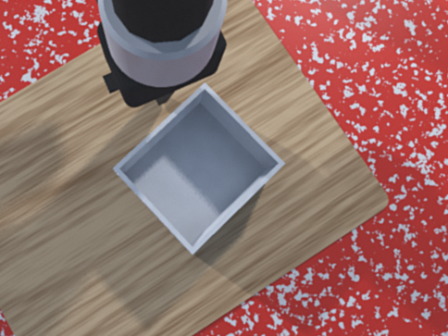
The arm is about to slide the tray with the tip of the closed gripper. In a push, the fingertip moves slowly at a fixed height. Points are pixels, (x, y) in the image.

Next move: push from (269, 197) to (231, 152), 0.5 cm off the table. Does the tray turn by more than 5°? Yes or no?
Yes
